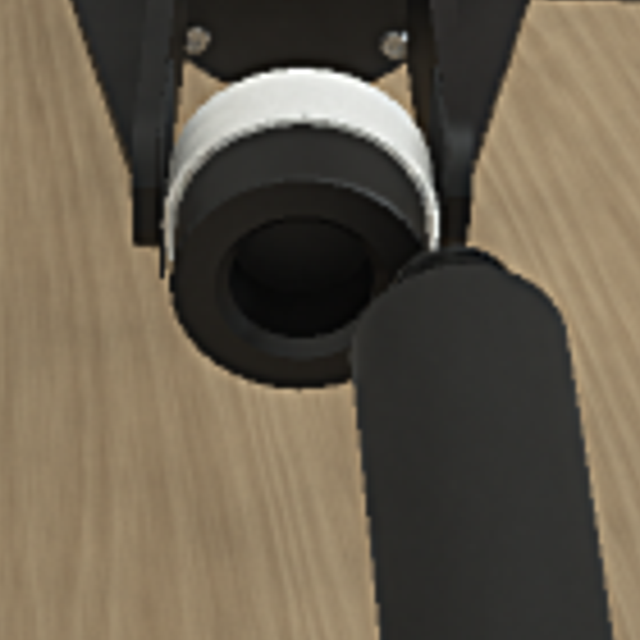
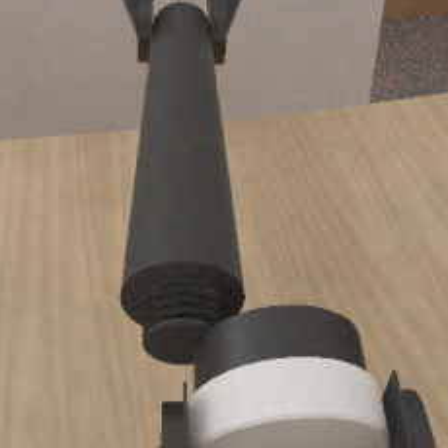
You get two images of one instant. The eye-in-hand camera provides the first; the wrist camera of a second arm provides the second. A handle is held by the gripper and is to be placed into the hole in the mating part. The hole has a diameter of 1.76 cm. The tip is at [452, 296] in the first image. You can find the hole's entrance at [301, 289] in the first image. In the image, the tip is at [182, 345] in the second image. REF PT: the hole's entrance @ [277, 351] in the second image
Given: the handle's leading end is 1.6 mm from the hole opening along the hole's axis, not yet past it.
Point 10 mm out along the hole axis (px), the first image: [302, 340]
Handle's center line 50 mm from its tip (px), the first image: [491, 597]
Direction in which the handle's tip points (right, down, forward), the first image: [0.00, -0.46, 0.89]
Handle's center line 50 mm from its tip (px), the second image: [181, 172]
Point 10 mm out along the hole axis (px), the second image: [272, 311]
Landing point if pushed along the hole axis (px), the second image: [182, 352]
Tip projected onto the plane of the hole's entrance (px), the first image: [451, 288]
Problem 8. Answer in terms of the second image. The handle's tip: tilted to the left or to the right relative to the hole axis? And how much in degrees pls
0°
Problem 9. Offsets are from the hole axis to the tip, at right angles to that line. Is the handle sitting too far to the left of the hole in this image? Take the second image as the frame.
Yes
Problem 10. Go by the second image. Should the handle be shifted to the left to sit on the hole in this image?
No
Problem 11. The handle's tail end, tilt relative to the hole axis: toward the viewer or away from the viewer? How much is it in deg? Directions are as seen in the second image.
0°
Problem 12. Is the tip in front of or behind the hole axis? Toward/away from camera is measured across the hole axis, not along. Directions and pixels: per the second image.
In front
